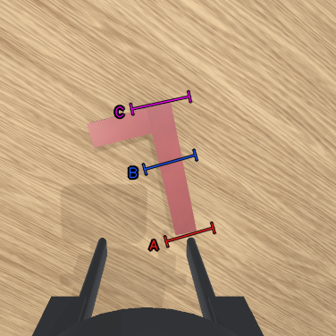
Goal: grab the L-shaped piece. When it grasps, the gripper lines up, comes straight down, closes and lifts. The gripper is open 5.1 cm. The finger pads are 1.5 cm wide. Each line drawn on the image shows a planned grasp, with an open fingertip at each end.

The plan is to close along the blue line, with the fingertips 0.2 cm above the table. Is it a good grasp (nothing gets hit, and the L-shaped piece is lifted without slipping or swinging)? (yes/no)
yes
